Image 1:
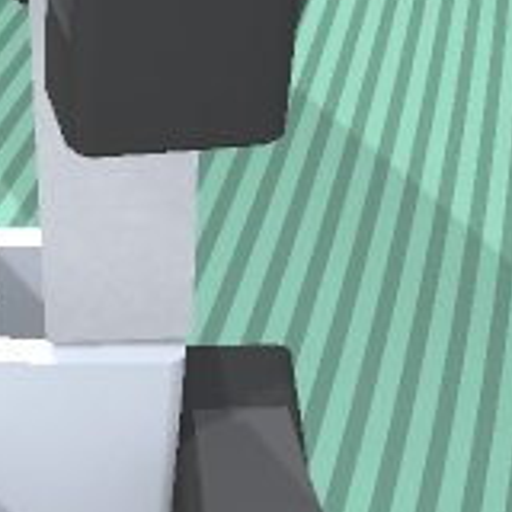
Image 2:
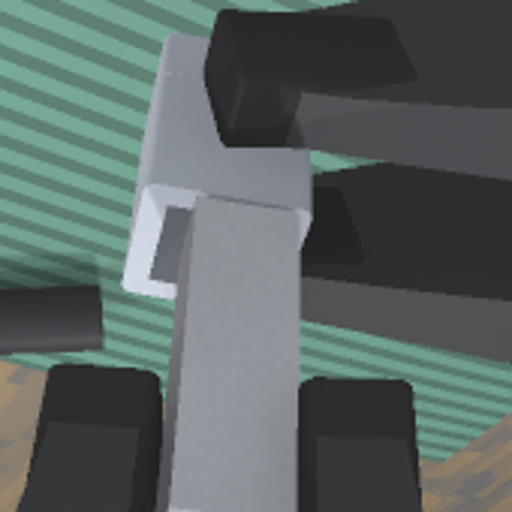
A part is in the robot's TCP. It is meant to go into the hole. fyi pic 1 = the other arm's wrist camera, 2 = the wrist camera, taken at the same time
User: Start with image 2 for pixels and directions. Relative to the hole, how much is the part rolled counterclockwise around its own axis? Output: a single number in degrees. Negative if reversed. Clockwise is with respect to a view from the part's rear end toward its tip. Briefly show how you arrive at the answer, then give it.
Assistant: Across its tip, its midline runs from [187, 229] to [287, 245]
Matched to the hole, that would run from [187, 229] to [287, 246]
So it's rolled about 1° counterclockwise
Final answer: 1
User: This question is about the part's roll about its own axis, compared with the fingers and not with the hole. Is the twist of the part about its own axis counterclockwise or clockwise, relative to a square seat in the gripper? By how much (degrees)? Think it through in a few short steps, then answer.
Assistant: Across its tip, its midline runs from [187, 229] to [287, 245]
Square in the fingers, that would run from [186, 235] to [288, 240]
So it's rolled about 10° clockwise
Final answer: 10 deg clockwise
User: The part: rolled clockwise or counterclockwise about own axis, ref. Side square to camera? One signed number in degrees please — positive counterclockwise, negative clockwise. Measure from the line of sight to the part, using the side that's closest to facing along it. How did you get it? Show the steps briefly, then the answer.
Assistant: Across its tip, its midline runs from [187, 229] to [287, 245]
Square to the camera, that would run from [186, 235] to [288, 240]
So it's rolled about 10° clockwise
Final answer: -10
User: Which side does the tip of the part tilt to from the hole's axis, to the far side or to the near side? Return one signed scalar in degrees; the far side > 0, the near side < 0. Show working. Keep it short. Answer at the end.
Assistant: If it were straight, the part would be seen about 47° from end-on
It's seen about 49° from end-on
Its rear end leans 49 - 47 = 2° to the far side, so its tip points to the near side
Final answer: -2
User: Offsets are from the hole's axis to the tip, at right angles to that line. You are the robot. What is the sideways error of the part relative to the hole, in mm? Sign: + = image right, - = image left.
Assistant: +2.3 mm
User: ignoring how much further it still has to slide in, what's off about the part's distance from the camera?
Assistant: it's too close
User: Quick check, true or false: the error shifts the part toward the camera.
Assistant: True
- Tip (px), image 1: [116, 296]
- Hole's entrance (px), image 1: [65, 290]
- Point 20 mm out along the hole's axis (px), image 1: [67, 40]
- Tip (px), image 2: [237, 238]
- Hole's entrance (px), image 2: [213, 253]
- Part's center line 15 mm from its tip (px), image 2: [231, 365]
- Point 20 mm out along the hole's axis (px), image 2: [201, 420]
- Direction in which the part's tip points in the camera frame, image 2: [0.07, -0.62, 0.78]
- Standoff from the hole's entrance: 0.8 mm
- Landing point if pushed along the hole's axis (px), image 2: [238, 232]
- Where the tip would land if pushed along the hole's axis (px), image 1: [116, 305]
